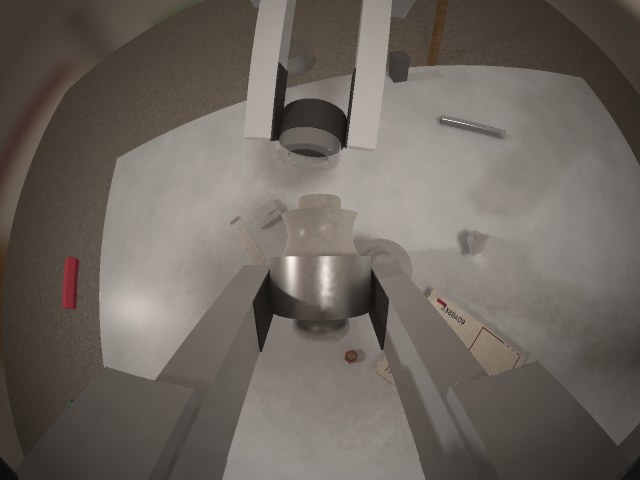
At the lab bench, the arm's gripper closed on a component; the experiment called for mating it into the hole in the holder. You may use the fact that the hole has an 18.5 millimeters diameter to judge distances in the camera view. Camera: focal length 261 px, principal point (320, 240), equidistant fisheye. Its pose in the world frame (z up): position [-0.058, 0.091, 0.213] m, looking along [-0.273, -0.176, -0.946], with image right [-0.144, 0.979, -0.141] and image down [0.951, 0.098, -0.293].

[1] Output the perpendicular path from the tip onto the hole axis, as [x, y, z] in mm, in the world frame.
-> [-0.6, -8.8, -3.9]

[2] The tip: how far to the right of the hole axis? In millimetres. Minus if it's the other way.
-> 8

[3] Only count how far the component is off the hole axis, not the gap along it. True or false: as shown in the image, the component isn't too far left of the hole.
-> True

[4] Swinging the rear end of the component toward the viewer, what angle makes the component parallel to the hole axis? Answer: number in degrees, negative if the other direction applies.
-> 3

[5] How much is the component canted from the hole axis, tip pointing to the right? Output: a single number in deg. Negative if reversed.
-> -8

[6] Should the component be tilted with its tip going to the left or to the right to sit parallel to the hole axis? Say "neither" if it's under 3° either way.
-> Right

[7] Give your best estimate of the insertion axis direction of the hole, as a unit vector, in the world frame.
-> [-0.99, 0.00, 0.15]

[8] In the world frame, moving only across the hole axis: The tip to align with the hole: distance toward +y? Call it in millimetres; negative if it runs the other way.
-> -9

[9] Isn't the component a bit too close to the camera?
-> Yes

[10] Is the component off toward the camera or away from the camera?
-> toward the camera
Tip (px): (319, 198)
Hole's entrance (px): (307, 158)
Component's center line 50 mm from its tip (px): (321, 316)
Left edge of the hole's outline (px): (288, 155)
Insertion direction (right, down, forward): [0.12, -0.98, 0.13]
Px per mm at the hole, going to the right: 2.1
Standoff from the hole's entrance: 21 mm
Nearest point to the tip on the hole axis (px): (301, 200)
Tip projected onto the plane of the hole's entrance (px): (325, 155)
